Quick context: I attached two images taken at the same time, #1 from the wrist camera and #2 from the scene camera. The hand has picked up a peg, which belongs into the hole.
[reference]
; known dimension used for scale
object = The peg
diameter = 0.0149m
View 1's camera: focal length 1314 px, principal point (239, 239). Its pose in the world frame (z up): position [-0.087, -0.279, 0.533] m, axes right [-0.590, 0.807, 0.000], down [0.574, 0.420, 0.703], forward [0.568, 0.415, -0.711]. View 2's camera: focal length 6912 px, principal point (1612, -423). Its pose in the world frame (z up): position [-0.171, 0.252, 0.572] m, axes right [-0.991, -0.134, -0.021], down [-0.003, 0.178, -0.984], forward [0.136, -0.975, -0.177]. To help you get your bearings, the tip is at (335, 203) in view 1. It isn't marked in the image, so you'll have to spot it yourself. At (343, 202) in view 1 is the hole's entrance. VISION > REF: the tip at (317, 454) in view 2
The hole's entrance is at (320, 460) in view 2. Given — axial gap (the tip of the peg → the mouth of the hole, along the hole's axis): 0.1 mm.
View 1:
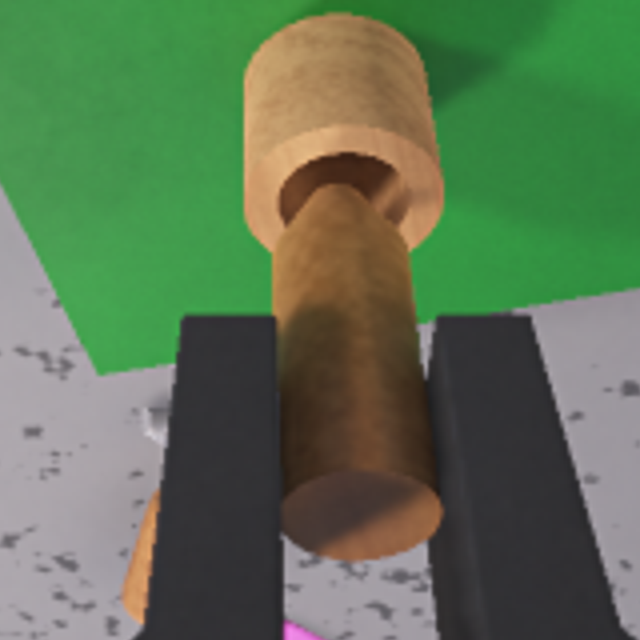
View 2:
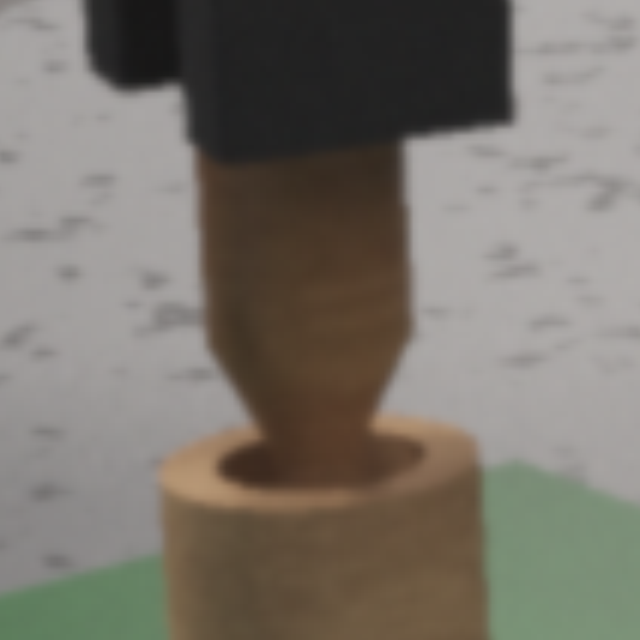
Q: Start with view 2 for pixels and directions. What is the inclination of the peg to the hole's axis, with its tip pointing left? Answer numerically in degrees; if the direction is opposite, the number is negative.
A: 0

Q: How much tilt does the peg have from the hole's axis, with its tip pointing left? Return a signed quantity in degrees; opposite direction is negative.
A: 0

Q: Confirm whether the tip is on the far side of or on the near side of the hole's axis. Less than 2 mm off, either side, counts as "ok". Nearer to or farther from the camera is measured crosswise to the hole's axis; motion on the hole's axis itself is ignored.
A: ok
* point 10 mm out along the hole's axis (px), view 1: (348, 265)
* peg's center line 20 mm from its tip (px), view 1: (345, 335)
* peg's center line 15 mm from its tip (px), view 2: (305, 253)
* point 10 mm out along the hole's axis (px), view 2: (312, 326)
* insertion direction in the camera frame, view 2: [0.02, 0.98, 0.18]
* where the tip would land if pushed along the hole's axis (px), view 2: (317, 456)
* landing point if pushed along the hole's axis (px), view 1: (335, 202)

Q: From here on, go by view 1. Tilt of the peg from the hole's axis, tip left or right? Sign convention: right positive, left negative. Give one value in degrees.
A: 0
